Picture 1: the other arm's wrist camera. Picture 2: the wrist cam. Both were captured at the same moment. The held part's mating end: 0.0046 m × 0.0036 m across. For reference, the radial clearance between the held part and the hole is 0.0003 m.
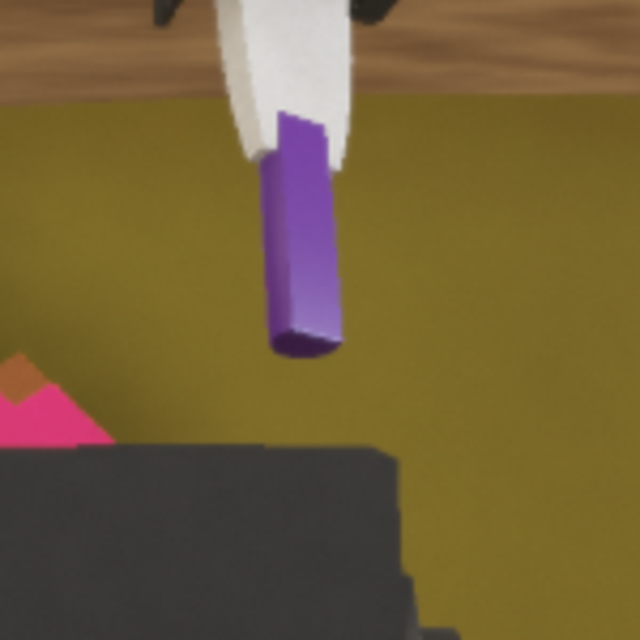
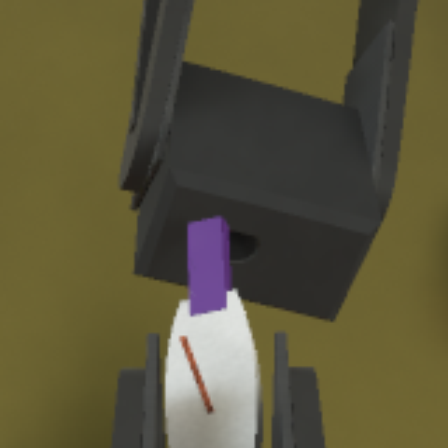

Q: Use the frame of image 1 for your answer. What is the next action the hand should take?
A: Roll the held part 31.6° clockwise, as seen from its tail end. Move the held part 5.9 mm left and 5.8 mm to the far side. Then guide it straight in.
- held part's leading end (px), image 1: [305, 343]
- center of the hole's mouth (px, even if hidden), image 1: [215, 481]
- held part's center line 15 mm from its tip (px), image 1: [292, 141]
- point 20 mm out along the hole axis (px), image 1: [212, 208]
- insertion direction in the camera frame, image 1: [0.00, 0.98, -0.22]
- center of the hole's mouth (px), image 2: [236, 244]
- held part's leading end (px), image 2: [207, 228]
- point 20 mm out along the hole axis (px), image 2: [239, 351]
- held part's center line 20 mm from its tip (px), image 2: [212, 345]
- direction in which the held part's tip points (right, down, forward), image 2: [-0.01, -0.74, 0.67]
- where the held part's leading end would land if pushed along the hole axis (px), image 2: [207, 194]
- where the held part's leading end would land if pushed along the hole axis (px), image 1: [308, 446]
